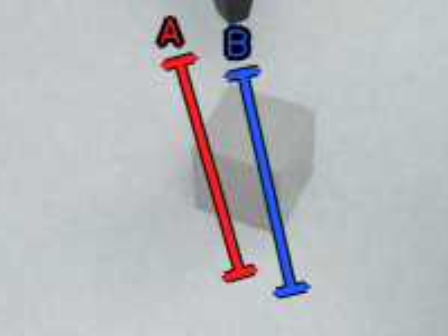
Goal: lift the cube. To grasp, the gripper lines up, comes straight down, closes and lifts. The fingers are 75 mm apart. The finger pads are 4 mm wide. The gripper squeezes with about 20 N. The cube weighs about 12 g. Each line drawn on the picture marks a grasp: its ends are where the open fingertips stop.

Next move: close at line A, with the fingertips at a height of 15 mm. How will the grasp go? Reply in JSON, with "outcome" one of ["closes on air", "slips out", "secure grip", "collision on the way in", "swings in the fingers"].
{"outcome": "slips out"}
